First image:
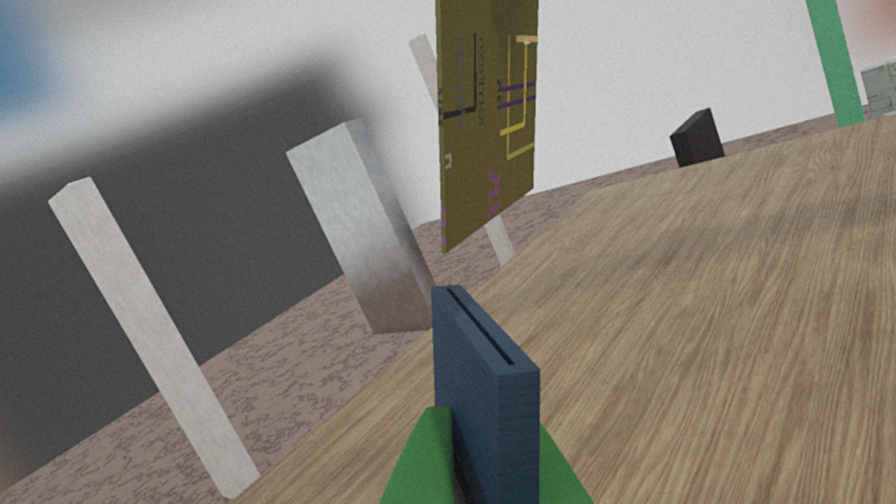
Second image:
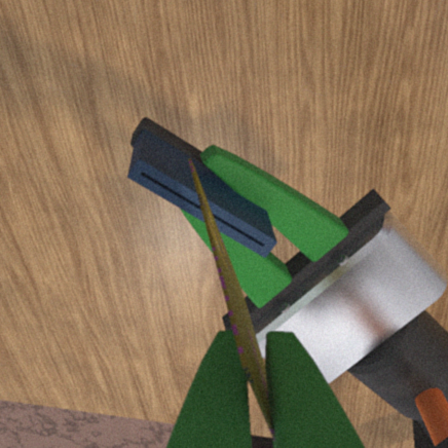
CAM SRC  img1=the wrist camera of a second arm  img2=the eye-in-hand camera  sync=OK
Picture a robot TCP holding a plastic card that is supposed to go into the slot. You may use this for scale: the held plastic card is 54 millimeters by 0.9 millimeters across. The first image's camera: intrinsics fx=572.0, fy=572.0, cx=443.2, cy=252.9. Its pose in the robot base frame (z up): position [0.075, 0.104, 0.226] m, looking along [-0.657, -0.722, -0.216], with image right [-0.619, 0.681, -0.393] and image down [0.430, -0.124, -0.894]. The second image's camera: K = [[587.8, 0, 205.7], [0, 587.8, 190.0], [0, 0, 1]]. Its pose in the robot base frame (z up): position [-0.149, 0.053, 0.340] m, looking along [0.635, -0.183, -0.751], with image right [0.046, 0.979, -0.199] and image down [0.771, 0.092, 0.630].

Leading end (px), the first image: (496, 215)
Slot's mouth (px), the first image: (473, 319)
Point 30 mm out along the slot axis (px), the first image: (471, 185)
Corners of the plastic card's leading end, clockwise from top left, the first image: (444, 251), (528, 190), (532, 190), (449, 251)
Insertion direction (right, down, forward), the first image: [0.03, 0.98, 0.20]
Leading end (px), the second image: (216, 227)
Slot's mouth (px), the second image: (204, 210)
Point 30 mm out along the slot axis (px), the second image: (208, 250)
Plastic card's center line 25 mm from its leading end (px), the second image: (229, 273)
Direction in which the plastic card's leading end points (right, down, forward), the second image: [-0.14, -0.48, 0.87]
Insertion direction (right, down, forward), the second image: [-0.05, -0.40, 0.92]
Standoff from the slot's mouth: 23.1 mm
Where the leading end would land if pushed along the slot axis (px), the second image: (212, 198)
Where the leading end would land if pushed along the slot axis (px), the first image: (496, 316)
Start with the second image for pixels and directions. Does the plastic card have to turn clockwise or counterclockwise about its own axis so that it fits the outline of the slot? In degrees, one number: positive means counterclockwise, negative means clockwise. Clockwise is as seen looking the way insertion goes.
37
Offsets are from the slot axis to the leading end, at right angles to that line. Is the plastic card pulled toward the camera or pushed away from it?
pulled
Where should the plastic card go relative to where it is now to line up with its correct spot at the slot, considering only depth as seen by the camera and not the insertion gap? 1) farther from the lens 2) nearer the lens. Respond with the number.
1
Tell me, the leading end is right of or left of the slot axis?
Right
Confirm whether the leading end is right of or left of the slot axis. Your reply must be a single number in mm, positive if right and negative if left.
3.3
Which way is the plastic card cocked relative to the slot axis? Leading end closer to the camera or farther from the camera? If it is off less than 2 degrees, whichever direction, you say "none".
Closer
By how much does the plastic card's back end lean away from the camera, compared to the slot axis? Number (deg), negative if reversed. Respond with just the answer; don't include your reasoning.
6
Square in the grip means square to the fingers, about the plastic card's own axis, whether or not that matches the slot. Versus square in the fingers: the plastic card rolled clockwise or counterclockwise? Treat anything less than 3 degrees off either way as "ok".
Counterclockwise
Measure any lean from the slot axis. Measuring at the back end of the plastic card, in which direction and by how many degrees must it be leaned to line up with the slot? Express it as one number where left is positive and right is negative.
+5°
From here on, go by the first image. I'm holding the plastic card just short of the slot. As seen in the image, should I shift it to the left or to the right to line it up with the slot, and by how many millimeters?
To the left, 5.3 mm
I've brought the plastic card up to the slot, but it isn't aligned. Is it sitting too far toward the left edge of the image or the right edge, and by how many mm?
The right edge, 5.3 mm
